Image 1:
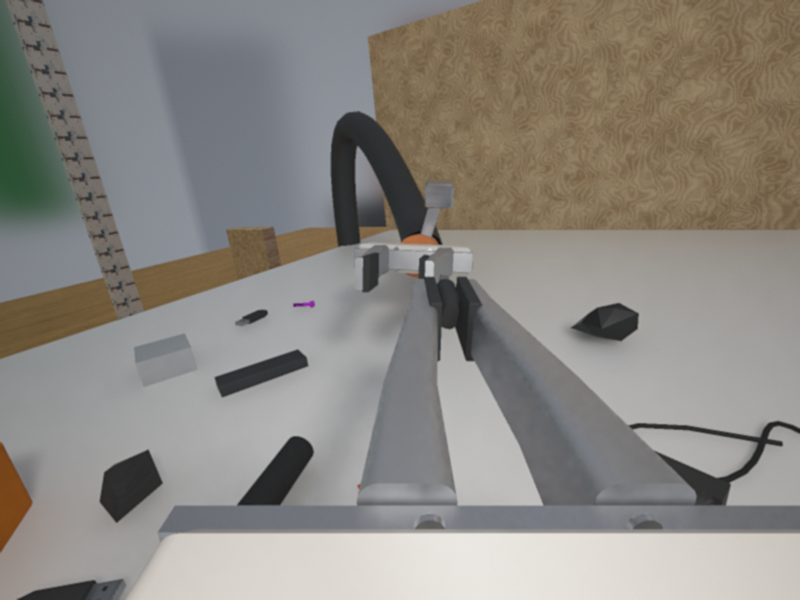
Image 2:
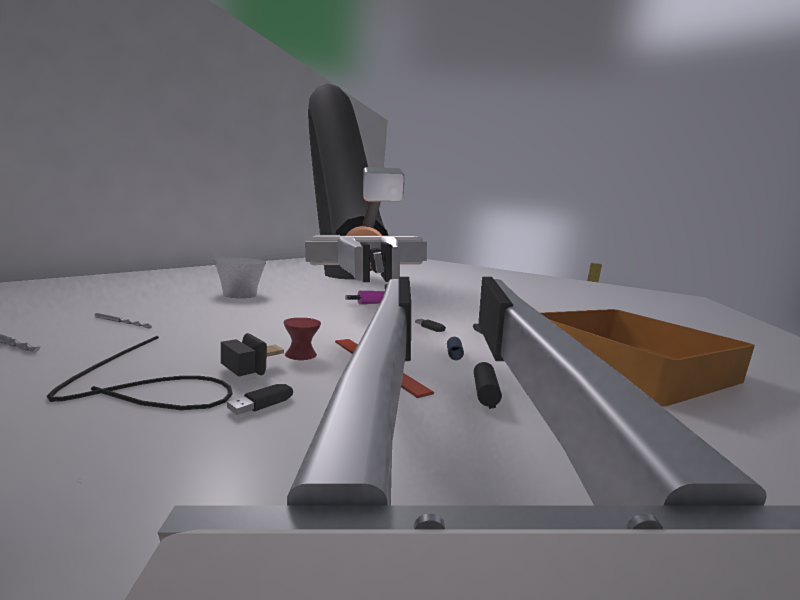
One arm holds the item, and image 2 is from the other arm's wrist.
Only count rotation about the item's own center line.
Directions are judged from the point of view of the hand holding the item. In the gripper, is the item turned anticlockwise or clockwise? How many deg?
10° clockwise
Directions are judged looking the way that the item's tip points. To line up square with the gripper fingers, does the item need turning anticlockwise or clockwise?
Anticlockwise
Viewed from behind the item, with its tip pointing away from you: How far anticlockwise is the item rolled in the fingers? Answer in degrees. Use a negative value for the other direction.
-10
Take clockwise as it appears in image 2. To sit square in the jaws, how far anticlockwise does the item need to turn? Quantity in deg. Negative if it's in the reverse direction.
-10
